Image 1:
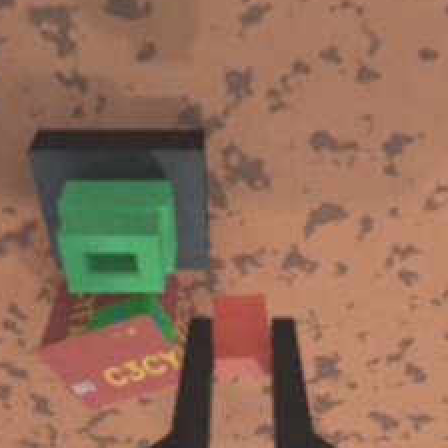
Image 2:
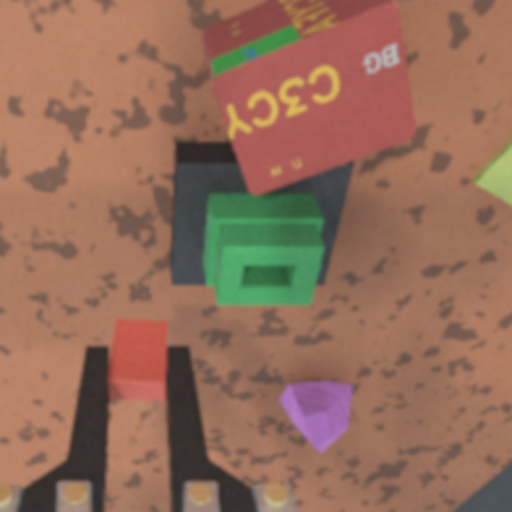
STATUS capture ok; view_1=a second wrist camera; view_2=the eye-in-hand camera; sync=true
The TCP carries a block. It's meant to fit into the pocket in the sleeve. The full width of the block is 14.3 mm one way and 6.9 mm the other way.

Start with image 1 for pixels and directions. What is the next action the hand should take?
Tilt the block's back end 3° to the left, pivoting on its tip. Move the block 37 mm to the left and 9 mm further from the camera. Then slide it straight in.
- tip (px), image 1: [238, 303]
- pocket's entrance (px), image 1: [111, 265]
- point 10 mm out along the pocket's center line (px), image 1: [106, 286]
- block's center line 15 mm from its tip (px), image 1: [241, 342]
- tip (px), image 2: [141, 328]
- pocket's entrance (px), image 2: [268, 277]
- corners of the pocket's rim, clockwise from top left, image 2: [245, 267], [296, 267], [292, 288], [242, 288]
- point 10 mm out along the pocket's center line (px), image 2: [274, 298]
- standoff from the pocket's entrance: 20 mm
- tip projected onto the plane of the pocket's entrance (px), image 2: [141, 284]
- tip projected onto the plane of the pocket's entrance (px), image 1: [238, 258]
